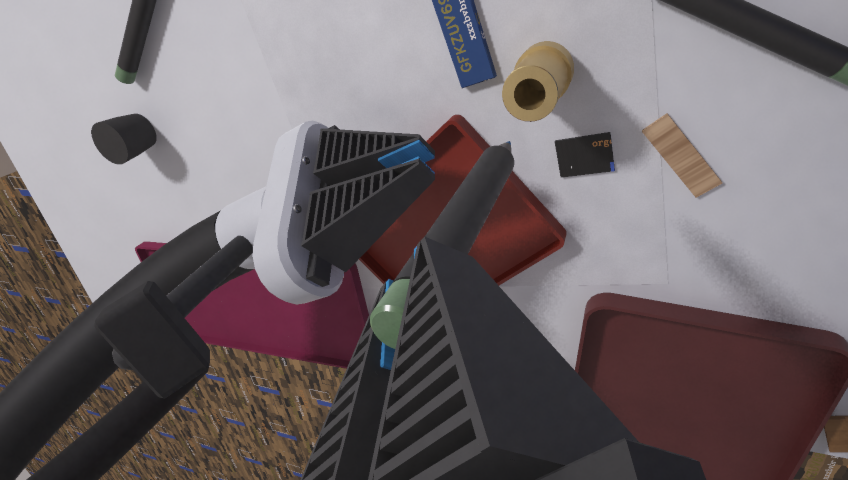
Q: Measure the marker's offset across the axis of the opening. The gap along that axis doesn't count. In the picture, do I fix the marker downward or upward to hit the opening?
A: Fix it upward in the picture.

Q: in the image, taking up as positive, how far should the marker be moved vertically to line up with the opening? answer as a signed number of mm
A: +10.6 mm

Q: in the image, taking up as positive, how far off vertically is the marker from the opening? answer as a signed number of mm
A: -10.6 mm
